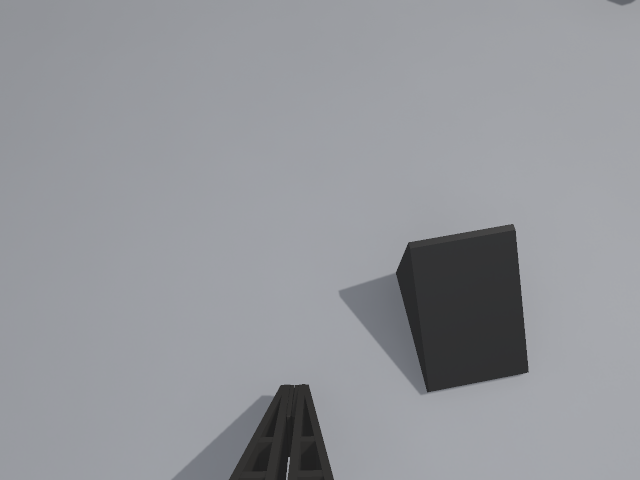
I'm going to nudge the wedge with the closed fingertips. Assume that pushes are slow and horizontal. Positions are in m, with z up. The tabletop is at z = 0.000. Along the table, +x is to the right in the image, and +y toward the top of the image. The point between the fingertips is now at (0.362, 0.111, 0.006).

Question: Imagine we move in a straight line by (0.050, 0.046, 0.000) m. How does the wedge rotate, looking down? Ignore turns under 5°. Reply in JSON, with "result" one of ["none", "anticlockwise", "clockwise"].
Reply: {"result": "clockwise"}

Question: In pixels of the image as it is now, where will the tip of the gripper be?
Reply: (444, 259)
